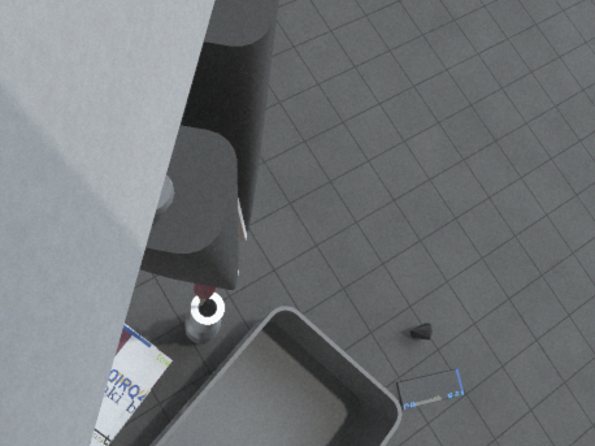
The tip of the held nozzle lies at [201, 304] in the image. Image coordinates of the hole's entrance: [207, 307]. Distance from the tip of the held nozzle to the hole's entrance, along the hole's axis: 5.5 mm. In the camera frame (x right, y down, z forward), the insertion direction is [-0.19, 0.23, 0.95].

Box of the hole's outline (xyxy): [197, 298, 217, 317]
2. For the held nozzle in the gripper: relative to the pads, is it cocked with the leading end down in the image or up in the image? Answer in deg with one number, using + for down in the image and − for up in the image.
0.0
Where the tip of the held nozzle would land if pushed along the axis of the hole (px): [200, 306]
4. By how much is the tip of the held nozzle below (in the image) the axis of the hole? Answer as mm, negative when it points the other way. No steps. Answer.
-0.6
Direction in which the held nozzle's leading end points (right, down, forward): [-0.19, 0.23, 0.95]
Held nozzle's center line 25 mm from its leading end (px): [202, 297]
